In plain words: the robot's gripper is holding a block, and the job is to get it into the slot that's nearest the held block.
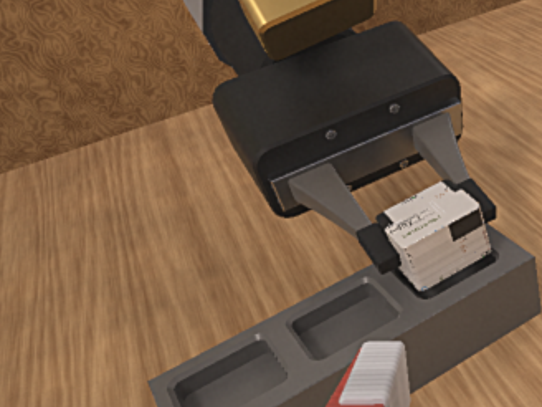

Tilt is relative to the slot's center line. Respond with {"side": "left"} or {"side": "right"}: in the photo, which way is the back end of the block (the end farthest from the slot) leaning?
{"side": "left"}
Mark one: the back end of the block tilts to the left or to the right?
left
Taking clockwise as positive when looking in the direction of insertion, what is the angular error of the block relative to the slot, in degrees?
4°
